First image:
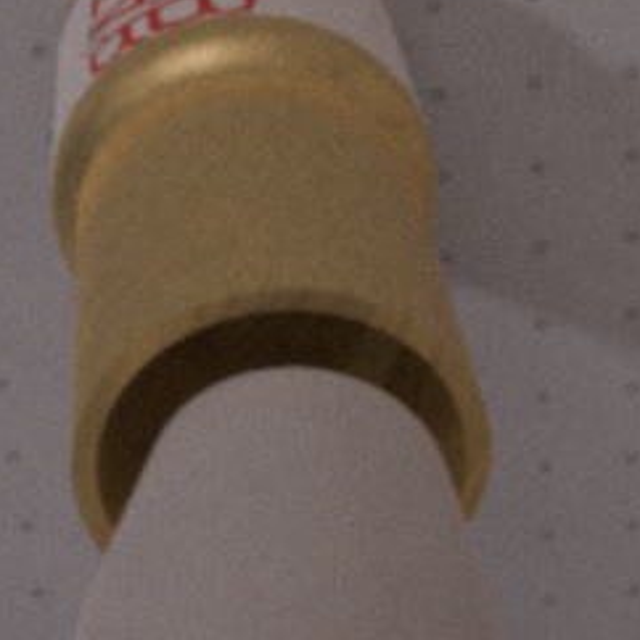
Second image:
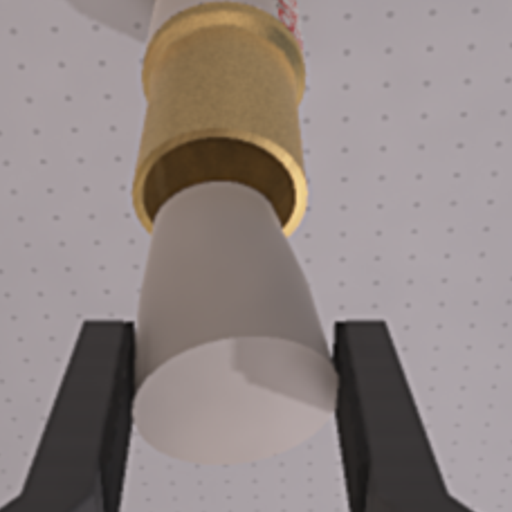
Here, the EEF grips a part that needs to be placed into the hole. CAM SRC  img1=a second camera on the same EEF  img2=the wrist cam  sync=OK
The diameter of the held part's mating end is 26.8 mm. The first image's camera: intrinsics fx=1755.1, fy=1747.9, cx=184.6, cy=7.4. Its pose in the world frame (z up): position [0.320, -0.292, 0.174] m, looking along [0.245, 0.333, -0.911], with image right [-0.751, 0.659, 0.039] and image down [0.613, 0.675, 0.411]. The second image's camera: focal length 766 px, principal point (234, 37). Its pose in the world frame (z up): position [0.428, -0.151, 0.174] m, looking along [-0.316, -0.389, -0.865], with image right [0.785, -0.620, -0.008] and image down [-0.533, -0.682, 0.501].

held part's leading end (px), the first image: (297, 493)
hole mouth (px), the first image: (281, 465)
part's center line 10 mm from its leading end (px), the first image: (293, 592)
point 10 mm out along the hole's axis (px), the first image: (294, 559)
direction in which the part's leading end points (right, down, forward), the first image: [0.09, -0.40, 0.91]
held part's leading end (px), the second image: (214, 228)
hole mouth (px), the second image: (219, 198)
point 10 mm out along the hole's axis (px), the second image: (217, 239)
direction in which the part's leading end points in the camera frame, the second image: [-0.12, -0.52, 0.85]
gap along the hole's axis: 5.4 mm
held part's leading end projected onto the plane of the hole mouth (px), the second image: (215, 206)
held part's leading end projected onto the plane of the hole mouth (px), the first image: (290, 444)
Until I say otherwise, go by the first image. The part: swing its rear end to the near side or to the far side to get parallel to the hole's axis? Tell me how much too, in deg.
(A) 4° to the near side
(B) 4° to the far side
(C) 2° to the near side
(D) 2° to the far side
D
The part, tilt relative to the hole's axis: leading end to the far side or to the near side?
far side
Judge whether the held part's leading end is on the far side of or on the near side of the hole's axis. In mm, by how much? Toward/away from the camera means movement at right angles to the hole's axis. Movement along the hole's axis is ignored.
1.8 mm to the near side
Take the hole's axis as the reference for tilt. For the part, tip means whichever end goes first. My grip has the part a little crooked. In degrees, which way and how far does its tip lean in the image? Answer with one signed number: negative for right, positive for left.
-7°
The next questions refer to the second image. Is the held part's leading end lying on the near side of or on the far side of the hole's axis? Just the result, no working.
far side
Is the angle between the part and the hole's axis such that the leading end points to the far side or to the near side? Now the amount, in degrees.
1° to the near side
